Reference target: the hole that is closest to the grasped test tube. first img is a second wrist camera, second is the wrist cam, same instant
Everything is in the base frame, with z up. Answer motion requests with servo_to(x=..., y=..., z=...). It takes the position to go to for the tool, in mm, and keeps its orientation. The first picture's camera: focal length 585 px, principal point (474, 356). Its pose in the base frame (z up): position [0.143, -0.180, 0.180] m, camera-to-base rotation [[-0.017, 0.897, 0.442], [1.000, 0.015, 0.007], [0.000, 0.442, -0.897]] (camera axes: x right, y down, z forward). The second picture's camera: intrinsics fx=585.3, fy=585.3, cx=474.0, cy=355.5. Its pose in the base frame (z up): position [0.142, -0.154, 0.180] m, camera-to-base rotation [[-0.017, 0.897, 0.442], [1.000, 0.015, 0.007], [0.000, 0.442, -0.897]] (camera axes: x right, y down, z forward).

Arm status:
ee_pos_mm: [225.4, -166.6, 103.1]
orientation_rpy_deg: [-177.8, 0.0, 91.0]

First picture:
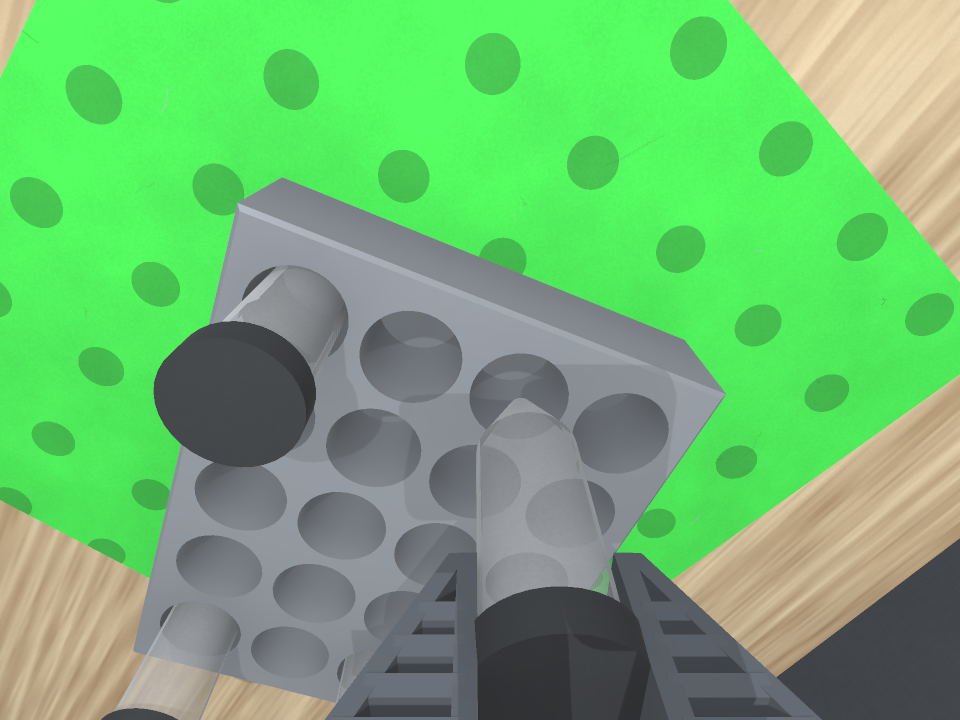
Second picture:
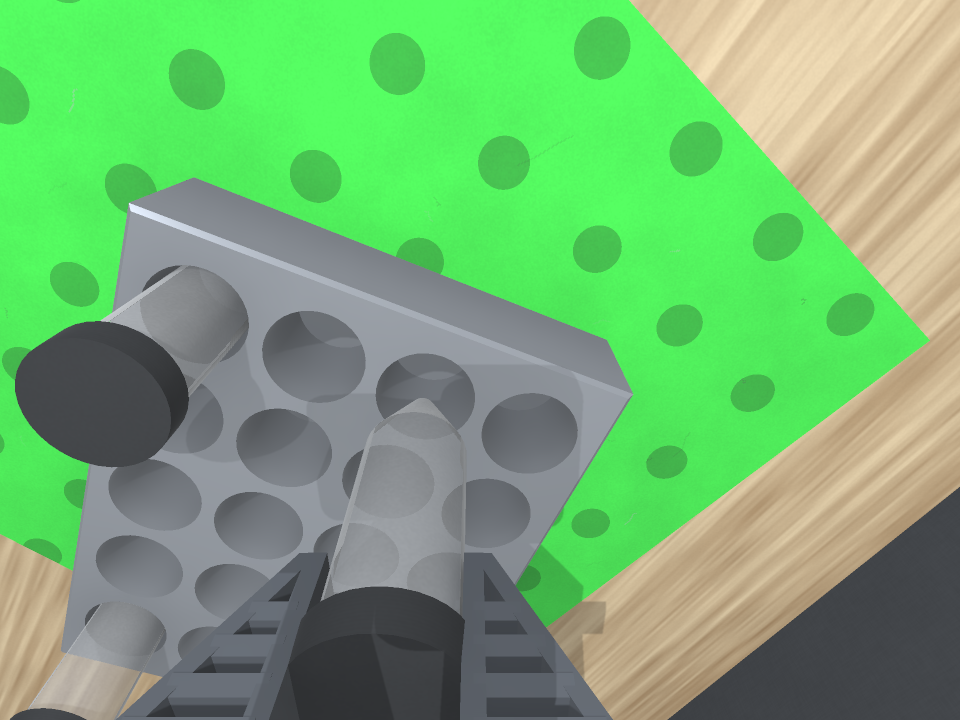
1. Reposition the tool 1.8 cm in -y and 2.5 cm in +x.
servo_to(x=250.4, y=-184.6, z=103.1)
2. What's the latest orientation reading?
[-177.8, 0.0, 91.0]
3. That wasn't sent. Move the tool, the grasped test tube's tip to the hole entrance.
servo_to(x=226.4, y=-166.5, z=96.3)
